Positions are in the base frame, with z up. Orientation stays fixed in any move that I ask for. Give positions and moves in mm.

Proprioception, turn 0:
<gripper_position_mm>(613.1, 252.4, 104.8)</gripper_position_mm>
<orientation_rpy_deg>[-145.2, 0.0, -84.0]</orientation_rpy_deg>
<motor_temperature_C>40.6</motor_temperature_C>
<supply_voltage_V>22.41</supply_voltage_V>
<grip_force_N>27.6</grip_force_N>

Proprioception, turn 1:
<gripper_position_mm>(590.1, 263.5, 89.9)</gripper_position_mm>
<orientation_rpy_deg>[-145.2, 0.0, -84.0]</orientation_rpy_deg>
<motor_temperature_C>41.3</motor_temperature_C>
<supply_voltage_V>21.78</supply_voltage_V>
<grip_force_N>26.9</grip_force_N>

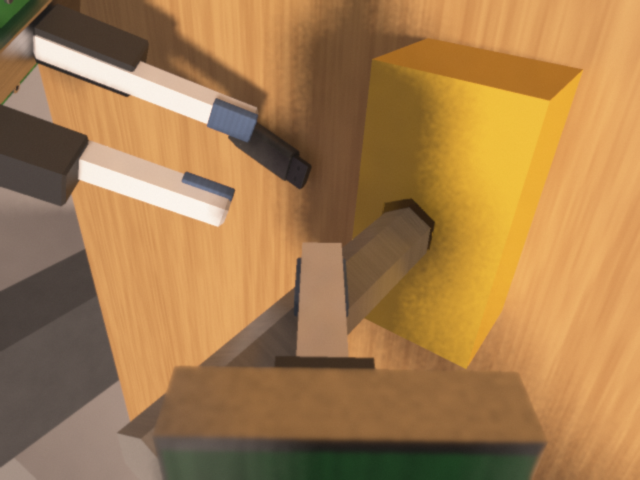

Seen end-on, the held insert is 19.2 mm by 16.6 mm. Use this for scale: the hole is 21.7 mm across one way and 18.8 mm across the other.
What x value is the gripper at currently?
590.1 mm

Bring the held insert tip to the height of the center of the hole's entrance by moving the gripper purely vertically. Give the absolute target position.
(590.1, 263.5, 86.3)

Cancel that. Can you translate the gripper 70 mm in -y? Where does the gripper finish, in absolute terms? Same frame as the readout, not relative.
(590.1, 193.5, 89.9)
